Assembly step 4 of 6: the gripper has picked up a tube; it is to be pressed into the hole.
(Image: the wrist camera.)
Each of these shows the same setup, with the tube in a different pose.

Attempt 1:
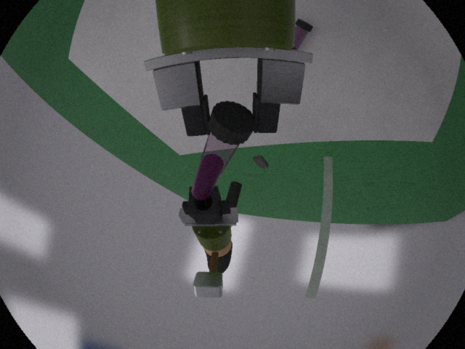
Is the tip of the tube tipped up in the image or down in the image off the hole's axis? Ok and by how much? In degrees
2° down
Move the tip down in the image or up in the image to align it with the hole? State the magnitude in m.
0.0060 m down
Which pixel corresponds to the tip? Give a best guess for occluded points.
[200, 191]
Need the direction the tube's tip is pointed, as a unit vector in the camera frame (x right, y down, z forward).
[-0.32, 0.44, 0.84]

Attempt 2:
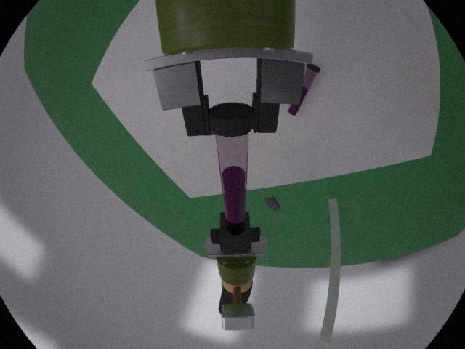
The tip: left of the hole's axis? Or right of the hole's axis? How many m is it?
0.0000 m
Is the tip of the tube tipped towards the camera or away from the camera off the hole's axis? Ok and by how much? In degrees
0°
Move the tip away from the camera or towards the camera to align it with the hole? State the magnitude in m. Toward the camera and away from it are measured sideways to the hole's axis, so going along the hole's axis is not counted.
0.0000 m
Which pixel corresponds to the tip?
[235, 215]
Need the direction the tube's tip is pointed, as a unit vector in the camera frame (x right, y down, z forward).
[0.04, 0.69, 0.72]

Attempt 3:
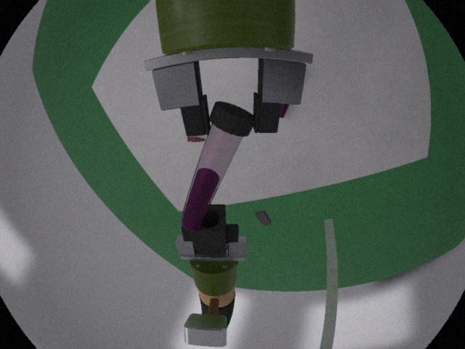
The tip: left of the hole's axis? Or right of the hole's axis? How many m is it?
0.0199 m left
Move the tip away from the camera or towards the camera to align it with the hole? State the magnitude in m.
0.0039 m away
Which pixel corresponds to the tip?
[190, 222]
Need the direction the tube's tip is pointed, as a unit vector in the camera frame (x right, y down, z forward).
[-0.38, 0.73, 0.57]
